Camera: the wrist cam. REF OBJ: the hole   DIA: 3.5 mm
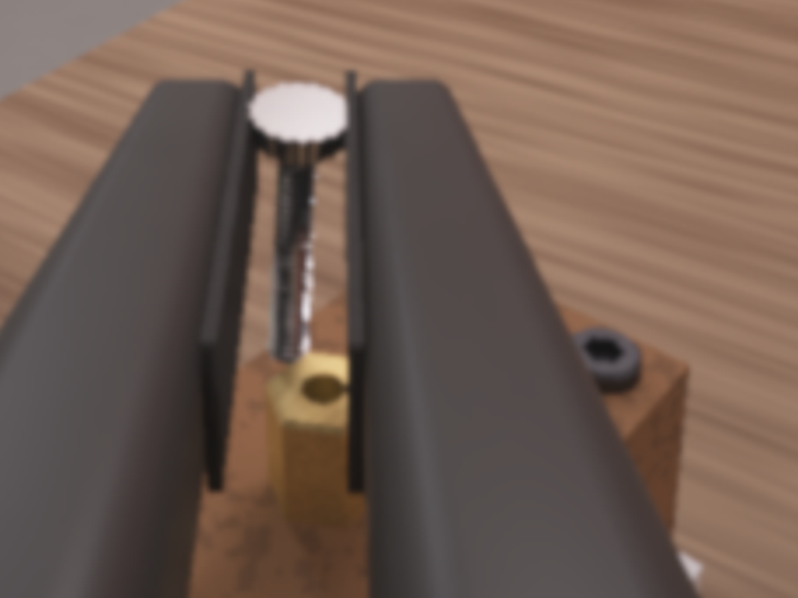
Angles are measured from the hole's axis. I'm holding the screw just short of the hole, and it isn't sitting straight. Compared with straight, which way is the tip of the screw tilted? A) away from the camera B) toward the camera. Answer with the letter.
A
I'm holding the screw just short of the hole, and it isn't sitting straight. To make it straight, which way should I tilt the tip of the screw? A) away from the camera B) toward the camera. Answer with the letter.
B
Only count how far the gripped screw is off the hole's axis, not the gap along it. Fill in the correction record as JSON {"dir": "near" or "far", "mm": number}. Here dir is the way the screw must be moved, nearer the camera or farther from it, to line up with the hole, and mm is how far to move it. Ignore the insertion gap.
{"dir": "near", "mm": 3.9}
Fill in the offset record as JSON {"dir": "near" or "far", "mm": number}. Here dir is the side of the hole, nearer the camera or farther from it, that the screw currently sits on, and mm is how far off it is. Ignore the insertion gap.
{"dir": "far", "mm": 3.9}
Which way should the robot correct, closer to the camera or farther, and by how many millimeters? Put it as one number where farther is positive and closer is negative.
-3.9 mm
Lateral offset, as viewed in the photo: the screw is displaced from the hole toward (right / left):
Left
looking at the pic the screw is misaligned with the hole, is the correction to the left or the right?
to the right
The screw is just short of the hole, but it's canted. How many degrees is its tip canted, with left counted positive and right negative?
+4.2°
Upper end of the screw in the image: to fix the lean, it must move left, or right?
left
